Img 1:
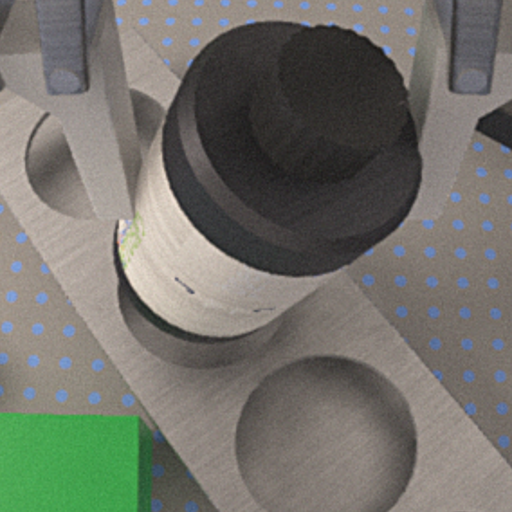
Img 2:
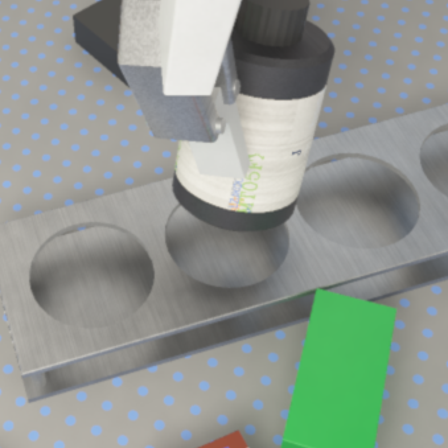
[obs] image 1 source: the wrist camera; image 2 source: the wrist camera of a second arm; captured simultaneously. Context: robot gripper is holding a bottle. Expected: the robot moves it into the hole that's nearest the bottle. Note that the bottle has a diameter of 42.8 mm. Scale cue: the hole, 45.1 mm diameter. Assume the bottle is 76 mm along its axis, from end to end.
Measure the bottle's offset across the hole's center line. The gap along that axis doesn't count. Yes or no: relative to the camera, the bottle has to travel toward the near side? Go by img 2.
Yes
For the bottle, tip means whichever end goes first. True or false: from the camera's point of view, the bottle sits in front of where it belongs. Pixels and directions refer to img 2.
False
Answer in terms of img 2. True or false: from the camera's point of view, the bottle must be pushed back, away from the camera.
False
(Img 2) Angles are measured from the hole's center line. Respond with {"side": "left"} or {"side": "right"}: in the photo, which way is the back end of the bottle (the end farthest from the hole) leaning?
{"side": "right"}
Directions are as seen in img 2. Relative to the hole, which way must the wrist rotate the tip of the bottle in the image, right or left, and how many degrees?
Right, 6 degrees
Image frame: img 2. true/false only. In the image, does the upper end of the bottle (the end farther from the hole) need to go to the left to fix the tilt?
true
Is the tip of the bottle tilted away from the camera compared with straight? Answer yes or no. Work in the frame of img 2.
no
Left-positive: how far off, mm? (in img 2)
-1 mm
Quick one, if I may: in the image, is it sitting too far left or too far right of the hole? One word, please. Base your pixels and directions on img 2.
right
